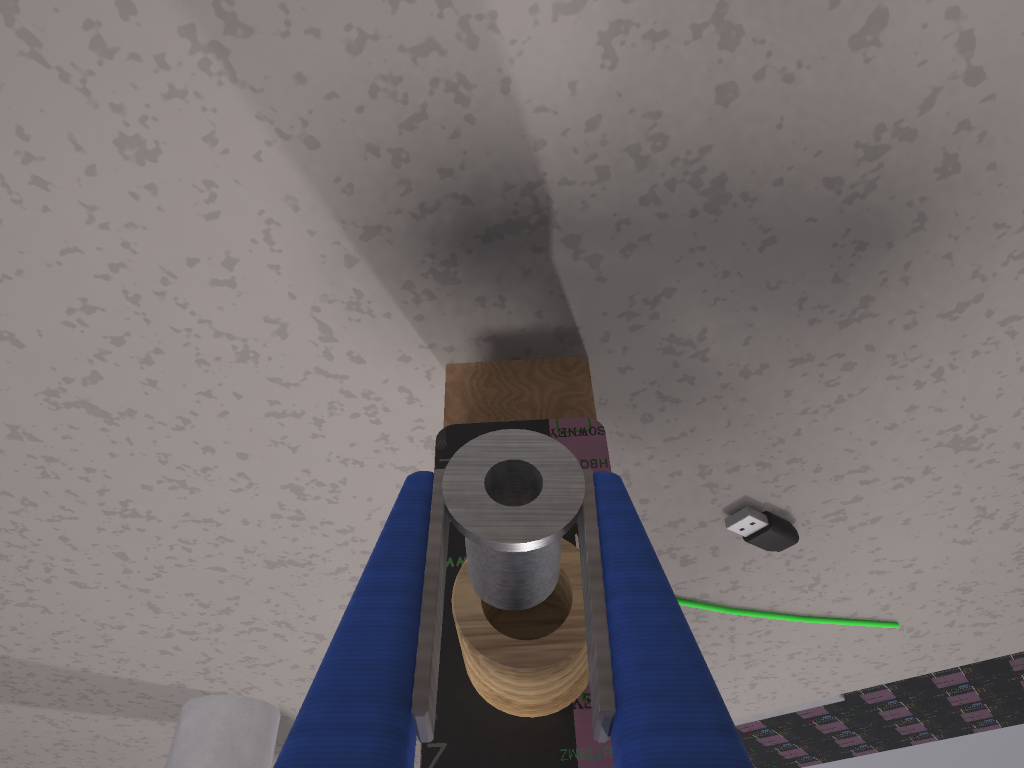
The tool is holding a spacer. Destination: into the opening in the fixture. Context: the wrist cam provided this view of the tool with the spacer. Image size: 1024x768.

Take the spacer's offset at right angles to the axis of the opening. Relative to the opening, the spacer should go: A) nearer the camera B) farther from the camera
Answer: B

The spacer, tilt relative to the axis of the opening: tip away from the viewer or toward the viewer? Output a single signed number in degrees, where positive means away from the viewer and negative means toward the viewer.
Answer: -3

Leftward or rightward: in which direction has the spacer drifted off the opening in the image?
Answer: Leftward

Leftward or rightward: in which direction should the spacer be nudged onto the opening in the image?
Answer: Rightward
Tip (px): (513, 568)
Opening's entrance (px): (526, 595)
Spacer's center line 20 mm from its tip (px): (513, 492)
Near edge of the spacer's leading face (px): (516, 610)
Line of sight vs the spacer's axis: 31 degrees
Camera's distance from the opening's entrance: 13.4 cm
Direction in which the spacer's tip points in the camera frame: [0.00, 0.71, 0.70]
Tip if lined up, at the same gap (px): (524, 557)
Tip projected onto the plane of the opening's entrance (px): (517, 605)
